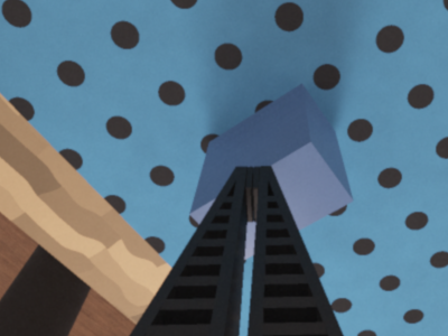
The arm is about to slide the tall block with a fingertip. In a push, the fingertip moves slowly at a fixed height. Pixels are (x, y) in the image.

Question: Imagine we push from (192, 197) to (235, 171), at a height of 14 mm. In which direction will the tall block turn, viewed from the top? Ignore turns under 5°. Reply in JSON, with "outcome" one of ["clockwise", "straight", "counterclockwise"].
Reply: {"outcome": "straight"}
